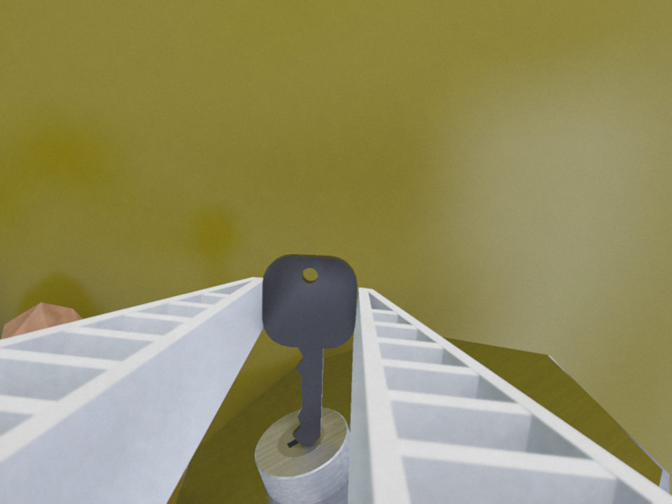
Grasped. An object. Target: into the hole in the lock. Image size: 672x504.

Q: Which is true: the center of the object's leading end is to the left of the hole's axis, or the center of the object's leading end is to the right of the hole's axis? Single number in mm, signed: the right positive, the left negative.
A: 0.9
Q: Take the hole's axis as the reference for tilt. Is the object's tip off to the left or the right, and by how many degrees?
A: The left, 18°
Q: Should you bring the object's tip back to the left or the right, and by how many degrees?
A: The right, 18°
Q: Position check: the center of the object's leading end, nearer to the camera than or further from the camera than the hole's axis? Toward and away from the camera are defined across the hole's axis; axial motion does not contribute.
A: nearer
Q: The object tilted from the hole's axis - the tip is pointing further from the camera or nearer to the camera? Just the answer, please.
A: nearer
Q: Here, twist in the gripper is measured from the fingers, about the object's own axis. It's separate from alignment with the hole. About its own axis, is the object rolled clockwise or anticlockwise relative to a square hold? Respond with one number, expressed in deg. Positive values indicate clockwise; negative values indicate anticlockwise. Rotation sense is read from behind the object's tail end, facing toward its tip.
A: 0
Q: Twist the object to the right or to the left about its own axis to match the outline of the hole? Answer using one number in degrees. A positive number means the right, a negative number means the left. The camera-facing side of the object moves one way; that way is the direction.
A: 29
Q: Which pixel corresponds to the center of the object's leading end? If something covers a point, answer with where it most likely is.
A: (306, 444)
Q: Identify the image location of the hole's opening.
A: (301, 438)
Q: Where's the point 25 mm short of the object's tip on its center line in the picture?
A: (308, 357)
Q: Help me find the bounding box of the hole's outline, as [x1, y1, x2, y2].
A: [286, 429, 315, 448]
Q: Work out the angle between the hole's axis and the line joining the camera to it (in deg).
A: 52
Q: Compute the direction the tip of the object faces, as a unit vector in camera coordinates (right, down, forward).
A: [-0.03, 0.98, 0.19]
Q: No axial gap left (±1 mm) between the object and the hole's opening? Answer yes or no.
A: yes
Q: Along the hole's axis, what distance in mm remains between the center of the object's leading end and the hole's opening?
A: 0.6 mm
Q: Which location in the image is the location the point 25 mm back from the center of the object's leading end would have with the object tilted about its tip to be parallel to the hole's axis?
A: (279, 366)
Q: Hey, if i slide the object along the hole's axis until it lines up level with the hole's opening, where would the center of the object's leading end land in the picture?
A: (307, 445)
